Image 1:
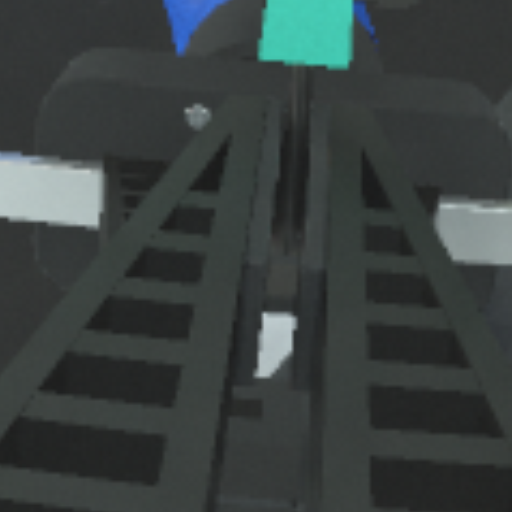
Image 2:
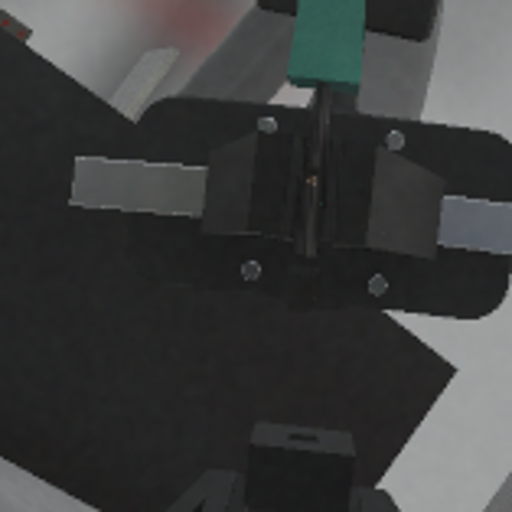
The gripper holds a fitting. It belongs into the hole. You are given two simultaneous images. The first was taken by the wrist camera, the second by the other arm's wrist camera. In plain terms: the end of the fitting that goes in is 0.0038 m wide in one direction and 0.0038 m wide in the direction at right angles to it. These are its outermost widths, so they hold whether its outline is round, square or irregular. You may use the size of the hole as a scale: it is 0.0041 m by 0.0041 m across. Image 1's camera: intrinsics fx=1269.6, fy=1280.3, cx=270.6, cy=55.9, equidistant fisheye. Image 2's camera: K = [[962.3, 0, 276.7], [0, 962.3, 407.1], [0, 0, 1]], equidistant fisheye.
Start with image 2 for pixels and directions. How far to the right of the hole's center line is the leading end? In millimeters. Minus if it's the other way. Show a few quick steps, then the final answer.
Leading end at (298, 311), hole at (303, 437)
Gap along the axis ≈ 17.7 mm
Pushed straight in, it lands at (284, 435)
Its miss has a component of 19.2 px to the left
Scale that way ≈ 7.1 px/mm
Offset = 19.2 / 7.1 = 2.7 mm
Answer: -2.7

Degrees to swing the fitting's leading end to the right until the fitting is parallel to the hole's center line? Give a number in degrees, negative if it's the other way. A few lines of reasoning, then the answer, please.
Leading end at (298, 311)
30 mm back along its center line: (322, 95)
If it were straight, that would be at (322, 95)
The difference has a component of 0.0 px to the right
At about 7.35 px/mm, that's 0.0 / 7.35 = 0.0 mm
Its tail end leans asin(0.0 / 30) = 0° that way
Answer: 0

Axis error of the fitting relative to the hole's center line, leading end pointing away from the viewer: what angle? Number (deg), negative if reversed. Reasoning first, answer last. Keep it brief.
If it were straight, the fitting would be seen about 85° from end-on
It's seen about 85° from end-on
Its tail end leans 85 - 85 = 0°
Answer: 0
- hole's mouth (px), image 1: (246, 408)
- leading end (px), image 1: (280, 292)
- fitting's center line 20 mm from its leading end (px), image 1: (295, 141)
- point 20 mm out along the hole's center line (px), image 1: (259, 273)
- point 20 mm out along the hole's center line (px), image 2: (319, 296)
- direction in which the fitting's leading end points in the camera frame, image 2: [-0.11, 0.97, 0.20]
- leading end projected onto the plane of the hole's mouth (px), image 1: (268, 410)
